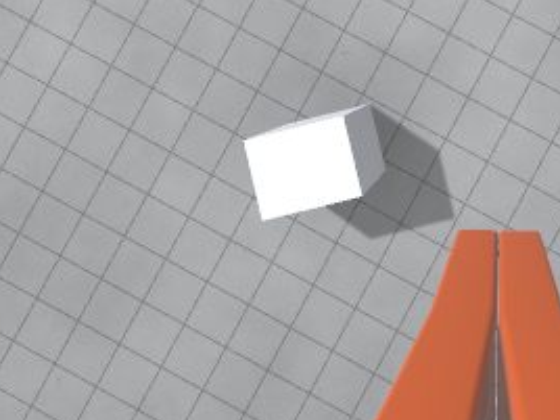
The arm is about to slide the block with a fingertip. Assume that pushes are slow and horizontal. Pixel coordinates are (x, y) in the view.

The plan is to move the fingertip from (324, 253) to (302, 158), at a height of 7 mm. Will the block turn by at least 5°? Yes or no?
Yes
